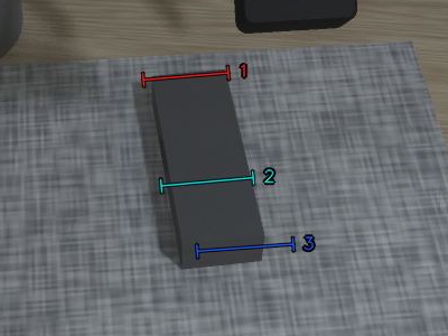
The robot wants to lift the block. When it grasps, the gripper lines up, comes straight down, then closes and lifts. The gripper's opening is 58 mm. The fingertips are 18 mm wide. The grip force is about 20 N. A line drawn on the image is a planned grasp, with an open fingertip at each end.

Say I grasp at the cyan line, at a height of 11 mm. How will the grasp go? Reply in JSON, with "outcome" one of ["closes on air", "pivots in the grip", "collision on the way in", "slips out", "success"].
{"outcome": "success"}
